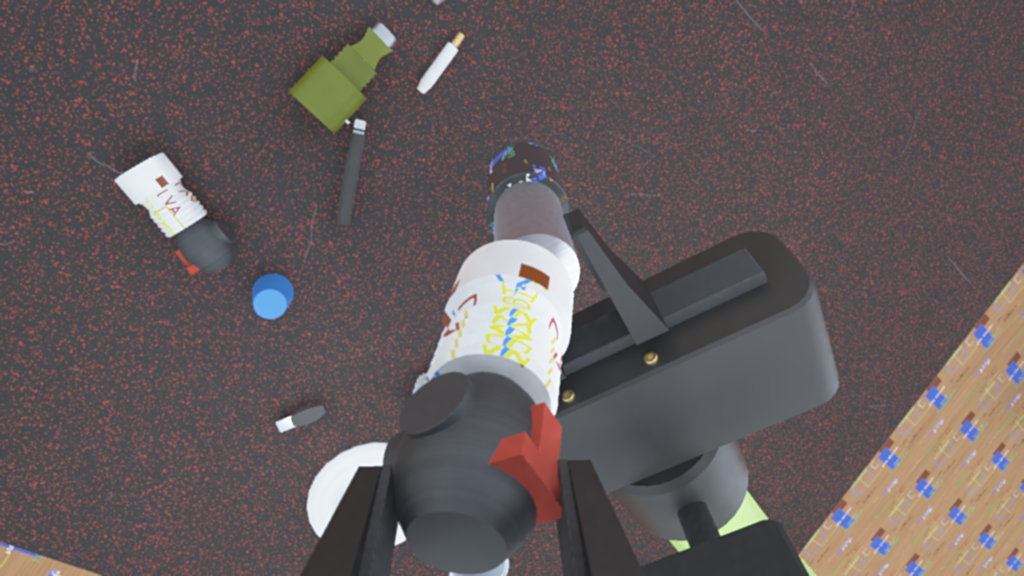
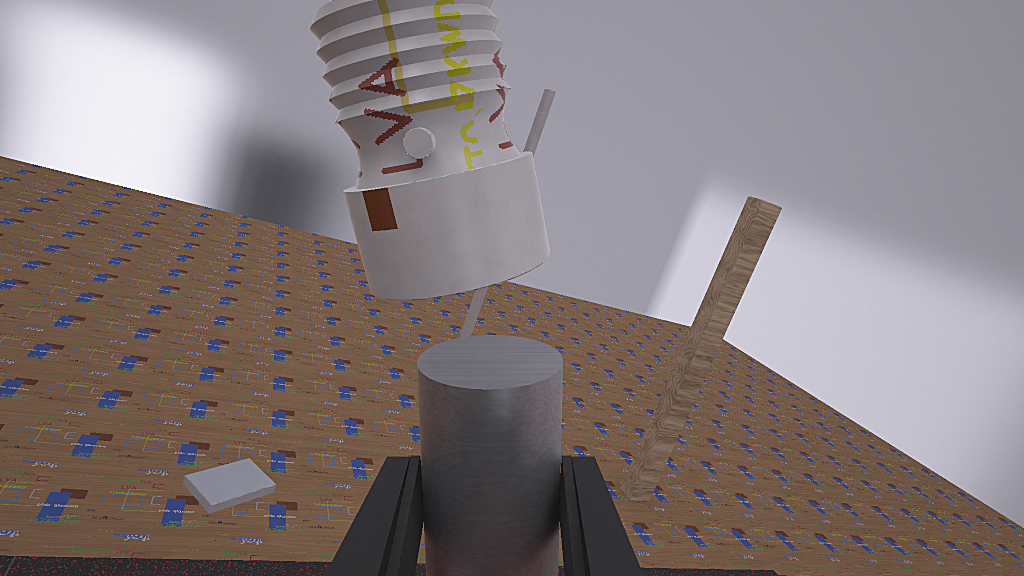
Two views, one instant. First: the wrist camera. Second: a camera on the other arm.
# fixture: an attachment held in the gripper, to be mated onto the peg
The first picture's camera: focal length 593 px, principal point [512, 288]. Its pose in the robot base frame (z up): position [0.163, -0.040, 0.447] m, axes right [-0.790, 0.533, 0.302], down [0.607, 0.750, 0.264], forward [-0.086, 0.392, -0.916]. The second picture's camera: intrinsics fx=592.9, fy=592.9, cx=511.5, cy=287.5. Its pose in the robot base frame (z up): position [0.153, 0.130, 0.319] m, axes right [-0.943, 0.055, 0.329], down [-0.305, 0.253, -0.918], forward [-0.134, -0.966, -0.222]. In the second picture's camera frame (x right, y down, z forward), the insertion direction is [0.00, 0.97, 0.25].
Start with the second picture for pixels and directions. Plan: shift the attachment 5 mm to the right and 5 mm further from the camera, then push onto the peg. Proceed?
Not yet. That move goes the wrong way. Tilt the attachment's rear end 11° to the right, pivoting on its leading end. Move the attachment 5 mm to the right and 5 mm nearer to the camera. Then push it straight on.
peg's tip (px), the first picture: [537, 273]
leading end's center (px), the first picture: [514, 290]
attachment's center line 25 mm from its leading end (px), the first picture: [501, 346]
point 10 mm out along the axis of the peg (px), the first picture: [539, 288]
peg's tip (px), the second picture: [490, 358]
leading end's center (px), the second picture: [460, 269]
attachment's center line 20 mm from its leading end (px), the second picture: [435, 157]
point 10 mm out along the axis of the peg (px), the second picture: [489, 304]
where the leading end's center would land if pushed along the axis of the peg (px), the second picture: [462, 348]
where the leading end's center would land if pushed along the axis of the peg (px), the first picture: [513, 268]
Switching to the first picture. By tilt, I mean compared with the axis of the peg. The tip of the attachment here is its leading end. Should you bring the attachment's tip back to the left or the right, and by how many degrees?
The left, 10°
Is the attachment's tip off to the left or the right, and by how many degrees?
The right, 10°
